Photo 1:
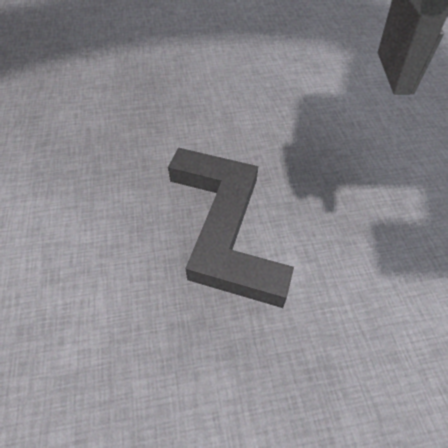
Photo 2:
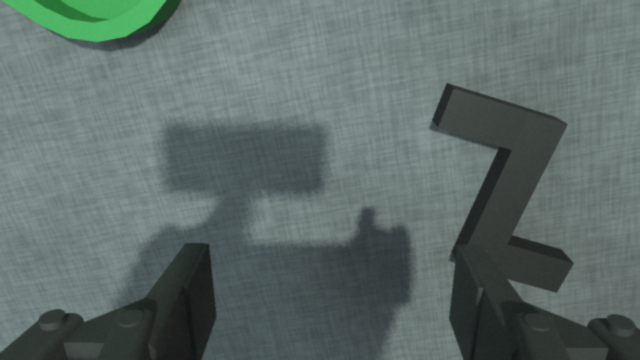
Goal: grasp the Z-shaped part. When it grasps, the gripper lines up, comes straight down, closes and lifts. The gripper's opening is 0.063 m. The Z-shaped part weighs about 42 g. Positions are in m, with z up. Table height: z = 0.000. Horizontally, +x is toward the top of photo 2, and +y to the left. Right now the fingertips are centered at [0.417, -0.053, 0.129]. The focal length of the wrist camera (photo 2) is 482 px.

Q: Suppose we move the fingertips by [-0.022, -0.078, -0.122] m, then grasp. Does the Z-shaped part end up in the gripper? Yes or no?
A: Yes

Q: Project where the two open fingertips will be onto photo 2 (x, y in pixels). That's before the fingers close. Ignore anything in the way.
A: [422, 184] and [546, 184]

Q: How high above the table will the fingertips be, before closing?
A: 0.007 m
